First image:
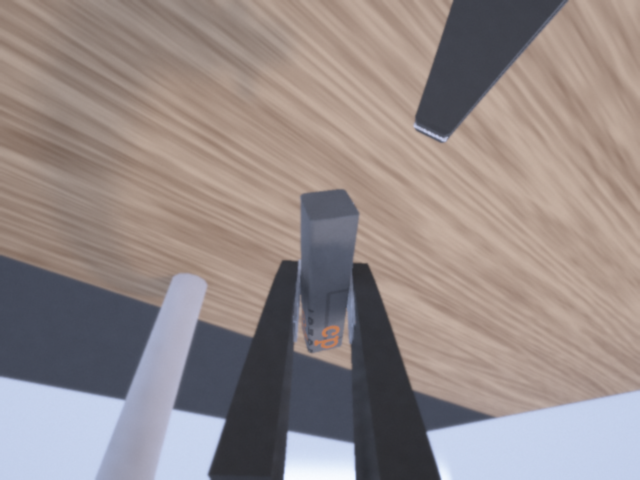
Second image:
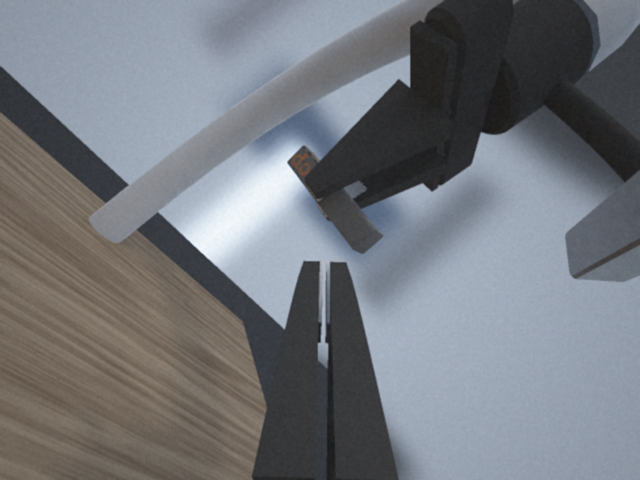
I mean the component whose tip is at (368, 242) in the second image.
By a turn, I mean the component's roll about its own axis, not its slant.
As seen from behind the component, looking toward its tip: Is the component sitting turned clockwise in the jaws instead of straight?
yes

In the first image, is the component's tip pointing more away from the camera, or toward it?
toward
